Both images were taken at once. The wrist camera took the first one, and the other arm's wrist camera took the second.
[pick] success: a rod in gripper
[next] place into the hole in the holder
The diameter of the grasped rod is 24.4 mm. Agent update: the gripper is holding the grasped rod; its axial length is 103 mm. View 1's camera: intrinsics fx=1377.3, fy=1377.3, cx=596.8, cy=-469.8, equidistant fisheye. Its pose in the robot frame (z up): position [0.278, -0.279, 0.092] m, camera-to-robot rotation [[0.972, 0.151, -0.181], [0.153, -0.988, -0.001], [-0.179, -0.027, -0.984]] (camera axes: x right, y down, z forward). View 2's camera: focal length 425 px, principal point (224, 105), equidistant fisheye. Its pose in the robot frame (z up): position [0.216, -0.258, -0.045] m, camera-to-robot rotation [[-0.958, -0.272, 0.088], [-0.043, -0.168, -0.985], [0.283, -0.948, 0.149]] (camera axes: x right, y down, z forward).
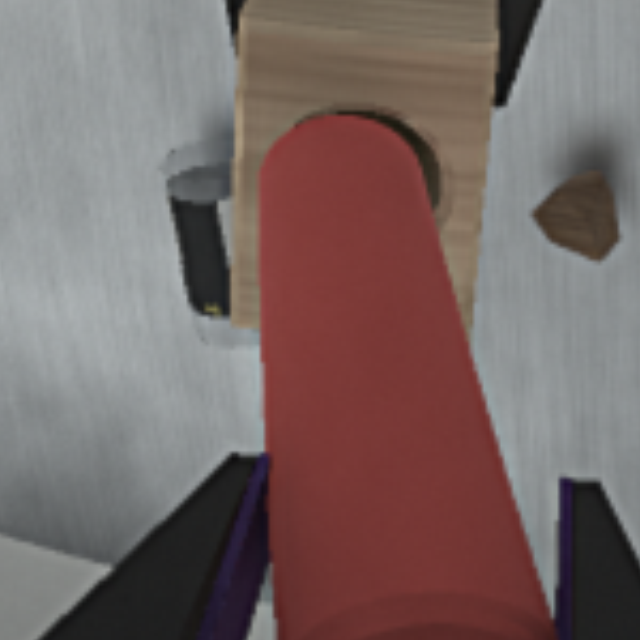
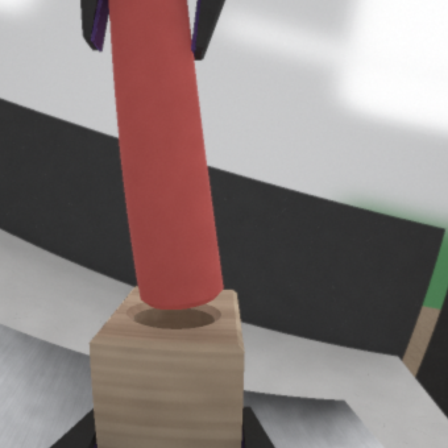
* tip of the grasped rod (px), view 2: (182, 298)
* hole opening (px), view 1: (361, 186)
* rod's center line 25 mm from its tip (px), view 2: (170, 215)
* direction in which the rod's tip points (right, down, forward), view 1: [-0.23, -0.01, 0.97]
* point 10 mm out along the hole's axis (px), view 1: (356, 217)
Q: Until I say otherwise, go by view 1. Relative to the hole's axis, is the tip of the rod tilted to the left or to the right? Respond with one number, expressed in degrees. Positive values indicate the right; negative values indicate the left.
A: -8
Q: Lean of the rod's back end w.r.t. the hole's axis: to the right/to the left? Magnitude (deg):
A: 8° right
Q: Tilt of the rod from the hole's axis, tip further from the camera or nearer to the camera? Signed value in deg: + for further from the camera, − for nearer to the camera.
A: 2
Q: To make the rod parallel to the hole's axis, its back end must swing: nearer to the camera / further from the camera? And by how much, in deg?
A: 2° further
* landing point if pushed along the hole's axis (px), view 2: (182, 317)
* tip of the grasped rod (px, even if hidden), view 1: (340, 182)
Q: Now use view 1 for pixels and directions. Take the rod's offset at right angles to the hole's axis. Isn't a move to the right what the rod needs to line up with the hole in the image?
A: Yes
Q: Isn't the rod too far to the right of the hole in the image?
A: No
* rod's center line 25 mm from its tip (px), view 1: (351, 266)
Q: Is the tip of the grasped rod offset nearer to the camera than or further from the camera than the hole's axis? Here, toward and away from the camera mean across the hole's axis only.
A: nearer
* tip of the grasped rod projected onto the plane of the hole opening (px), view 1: (343, 164)
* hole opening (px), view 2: (173, 313)
